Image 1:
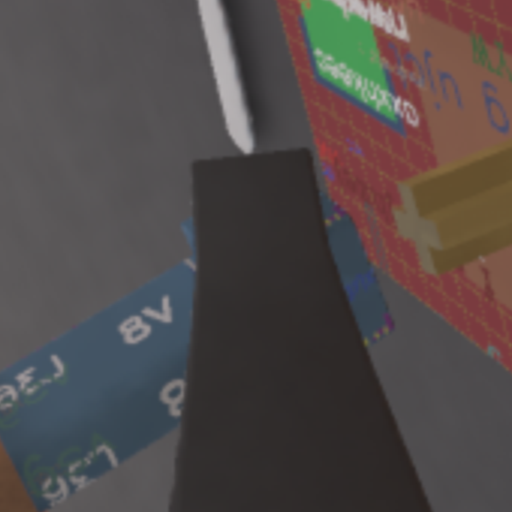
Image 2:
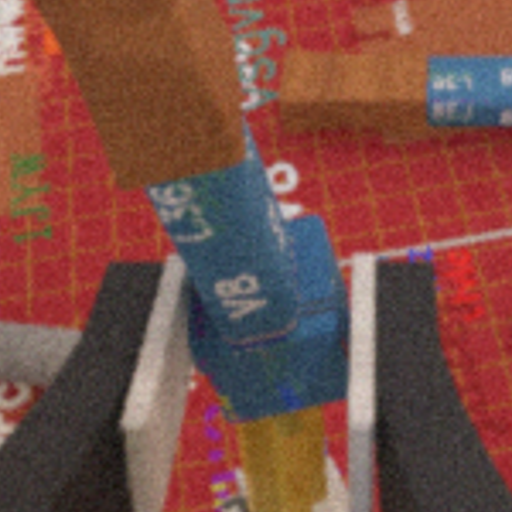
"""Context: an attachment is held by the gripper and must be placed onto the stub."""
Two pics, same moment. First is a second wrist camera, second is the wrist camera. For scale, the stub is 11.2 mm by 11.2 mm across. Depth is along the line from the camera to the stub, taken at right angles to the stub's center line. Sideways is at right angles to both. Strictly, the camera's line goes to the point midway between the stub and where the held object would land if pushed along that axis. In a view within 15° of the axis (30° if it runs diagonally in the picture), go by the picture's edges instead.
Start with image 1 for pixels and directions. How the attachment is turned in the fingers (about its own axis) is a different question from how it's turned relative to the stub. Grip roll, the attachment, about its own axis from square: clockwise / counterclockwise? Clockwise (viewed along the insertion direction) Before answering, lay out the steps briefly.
Across its leading end, its midline runs from (316, 185) to (361, 298)
Square in the fingers, that would run from (321, 189) to (356, 293)
So it's rolled about 8° counterclockwise
Answer: Counterclockwise
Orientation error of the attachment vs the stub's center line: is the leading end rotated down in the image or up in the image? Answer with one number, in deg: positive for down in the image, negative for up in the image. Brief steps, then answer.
Leading end at (339, 243)
30 mm back along its center line: (121, 377)
If it were straight, that would be at (106, 335)
The difference has a component of 44.9 px down in the image
At about 9.23 px/mm, that's 44.9 / 9.23 = 4.9 mm
Its back end leans asin(4.9 / 30) = 9° that way, so its leading end points up in the image
Answer: -9
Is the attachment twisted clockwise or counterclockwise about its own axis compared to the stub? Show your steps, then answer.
Across its leading end, its midline runs from (316, 185) to (361, 298)
Matched to the stub, that would run from (307, 179) to (371, 306)
So it's rolled about 17° clockwise
Answer: Clockwise
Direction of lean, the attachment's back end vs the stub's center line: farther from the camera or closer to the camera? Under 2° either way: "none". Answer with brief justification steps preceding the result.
If it were straight, the attachment would be seen about 70° from end-on
It's seen about 76° from end-on
Its back end leans 76 - 70 = 6° farther from the camera, so its leading end points closer to the camera
Answer: Farther
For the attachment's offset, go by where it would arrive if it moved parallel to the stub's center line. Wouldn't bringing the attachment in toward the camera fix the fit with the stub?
No
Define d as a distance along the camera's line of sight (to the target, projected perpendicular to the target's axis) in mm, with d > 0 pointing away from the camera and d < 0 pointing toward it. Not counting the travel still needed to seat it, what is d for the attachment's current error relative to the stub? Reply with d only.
-0.9
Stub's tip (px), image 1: (416, 229)
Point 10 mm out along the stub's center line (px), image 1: (344, 258)
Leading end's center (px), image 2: (288, 353)
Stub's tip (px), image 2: (277, 401)
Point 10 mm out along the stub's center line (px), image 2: (272, 358)
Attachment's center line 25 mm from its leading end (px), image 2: (233, 233)
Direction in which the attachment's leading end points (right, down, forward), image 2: [0.19, 0.59, 0.78]
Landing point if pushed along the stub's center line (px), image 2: (292, 397)
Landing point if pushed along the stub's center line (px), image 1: (413, 213)
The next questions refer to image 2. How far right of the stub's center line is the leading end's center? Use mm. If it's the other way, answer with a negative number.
2.0
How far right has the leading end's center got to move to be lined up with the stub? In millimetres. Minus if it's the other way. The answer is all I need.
-2.0
